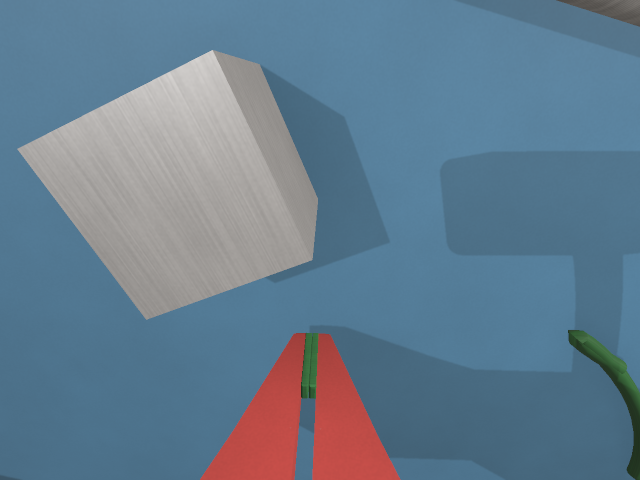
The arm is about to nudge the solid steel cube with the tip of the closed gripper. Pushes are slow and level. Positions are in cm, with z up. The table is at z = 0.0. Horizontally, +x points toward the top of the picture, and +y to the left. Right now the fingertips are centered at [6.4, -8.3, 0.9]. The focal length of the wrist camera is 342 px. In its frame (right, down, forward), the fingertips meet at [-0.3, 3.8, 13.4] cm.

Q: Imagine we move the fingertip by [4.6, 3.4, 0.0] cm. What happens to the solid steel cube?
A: It slides, and turns clockwise by about 25° (seen from above).

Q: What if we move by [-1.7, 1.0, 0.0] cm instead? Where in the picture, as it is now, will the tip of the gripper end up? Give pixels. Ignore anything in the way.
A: [287, 371]

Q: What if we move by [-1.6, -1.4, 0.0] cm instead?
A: [347, 369]

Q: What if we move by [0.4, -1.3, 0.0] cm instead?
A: [345, 331]

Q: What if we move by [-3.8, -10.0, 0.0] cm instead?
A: [546, 411]
